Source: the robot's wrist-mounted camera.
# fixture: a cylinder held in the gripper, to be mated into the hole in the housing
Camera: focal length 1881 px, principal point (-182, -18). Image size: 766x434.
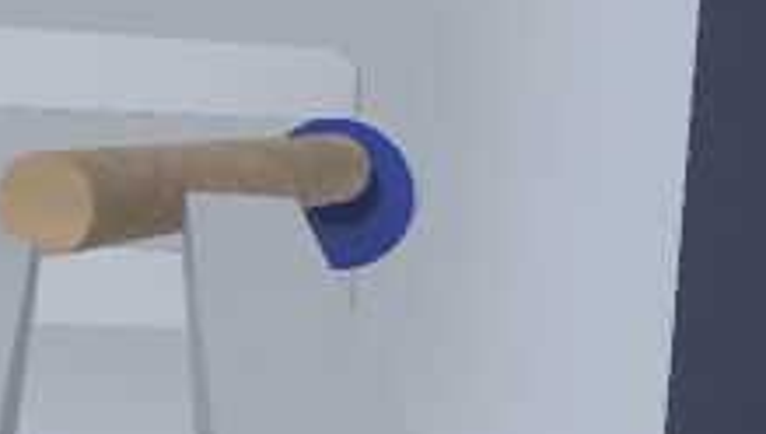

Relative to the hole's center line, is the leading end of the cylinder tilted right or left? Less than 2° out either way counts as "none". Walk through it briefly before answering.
Leading end at (335, 167)
50 mm back along its center line: (160, 189)
If it were straight, that would be at (320, 174)
The difference has a component of 162.0 px left
At about 15.0 px/mm, that's 162.0 / 15.0 = 10.8 mm
Its back end leans asin(10.8 / 50) = 12° that way, so its leading end points right
Answer: Right
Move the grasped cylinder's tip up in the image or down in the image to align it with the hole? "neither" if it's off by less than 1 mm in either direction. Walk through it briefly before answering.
Leading end at (335, 167), hole at (335, 193)
Gap along the axis ≈ 3.3 mm
Pushed straight in, it lands at (336, 167)
Its miss has a component of 26.4 px up in the image
Scale that way ≈ 10.69 px/mm
Offset = 26.4 / 10.69 = 2.5 mm
Answer: Down
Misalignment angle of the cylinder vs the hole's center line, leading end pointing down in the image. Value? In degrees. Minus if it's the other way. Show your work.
Leading end at (335, 167)
50 mm back along its center line: (160, 189)
If it were straight, that would be at (320, 174)
The difference has a component of 16.5 px down in the image
At about 14.77 px/mm, that's 16.5 / 14.77 = 1.1 mm
Its back end leans asin(1.1 / 50) = 1° that way, so its leading end points up in the image
Answer: -1
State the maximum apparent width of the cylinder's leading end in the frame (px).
69
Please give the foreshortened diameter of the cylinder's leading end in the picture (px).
67
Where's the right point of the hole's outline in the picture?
(381, 194)
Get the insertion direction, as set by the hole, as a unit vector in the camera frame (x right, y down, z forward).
[0.28, 0.09, 0.96]
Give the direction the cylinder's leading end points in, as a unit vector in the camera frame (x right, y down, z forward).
[0.48, 0.06, 0.87]
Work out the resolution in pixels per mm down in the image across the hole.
10.7
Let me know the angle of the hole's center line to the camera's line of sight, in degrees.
2
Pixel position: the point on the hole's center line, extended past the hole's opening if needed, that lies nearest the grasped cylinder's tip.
(334, 194)
